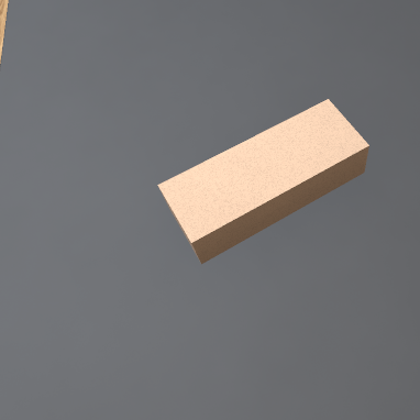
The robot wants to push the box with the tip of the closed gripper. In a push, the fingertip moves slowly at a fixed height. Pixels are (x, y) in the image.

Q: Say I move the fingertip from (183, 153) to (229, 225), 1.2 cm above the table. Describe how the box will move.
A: It slides, and turns counterclockwise by about 40° (seen from above).
